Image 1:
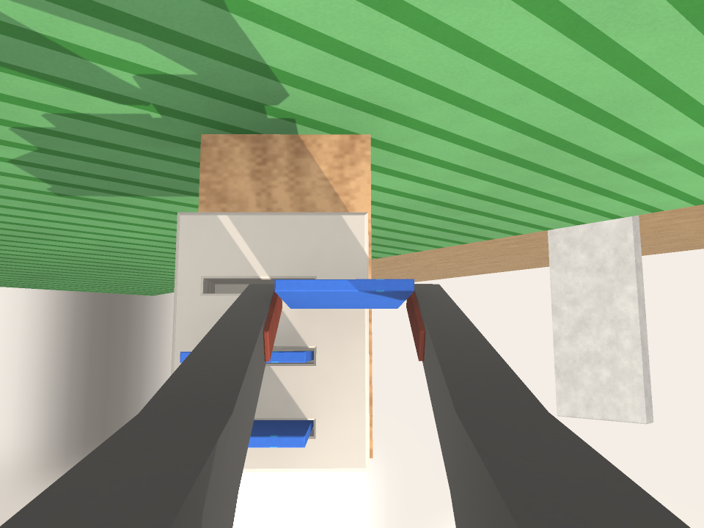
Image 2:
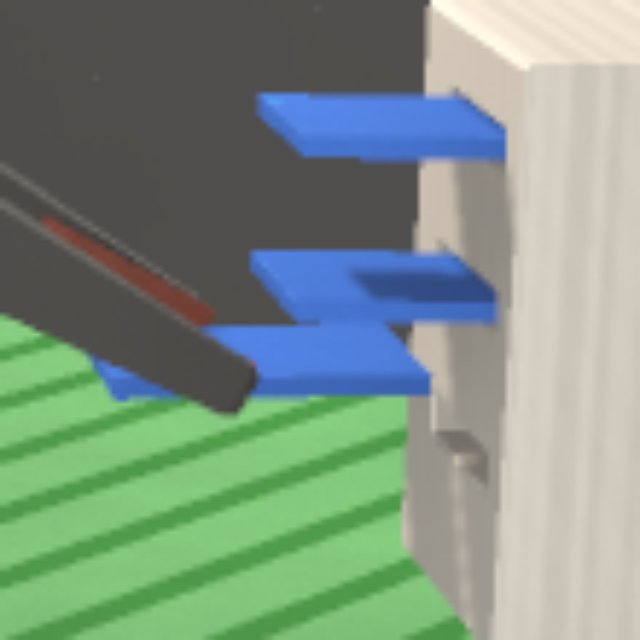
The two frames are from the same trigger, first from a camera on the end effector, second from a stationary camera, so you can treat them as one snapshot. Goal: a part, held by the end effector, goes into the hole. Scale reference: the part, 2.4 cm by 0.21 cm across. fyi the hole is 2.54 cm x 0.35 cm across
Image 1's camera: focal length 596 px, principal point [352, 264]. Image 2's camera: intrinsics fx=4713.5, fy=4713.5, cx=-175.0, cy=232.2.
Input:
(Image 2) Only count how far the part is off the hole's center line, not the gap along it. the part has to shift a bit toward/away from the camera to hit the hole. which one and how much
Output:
toward, 17.9 mm
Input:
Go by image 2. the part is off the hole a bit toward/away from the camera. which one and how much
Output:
away, 17.9 mm
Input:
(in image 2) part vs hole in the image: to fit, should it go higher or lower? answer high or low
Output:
low
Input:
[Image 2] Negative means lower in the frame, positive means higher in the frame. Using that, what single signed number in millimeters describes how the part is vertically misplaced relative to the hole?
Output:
+8.5 mm
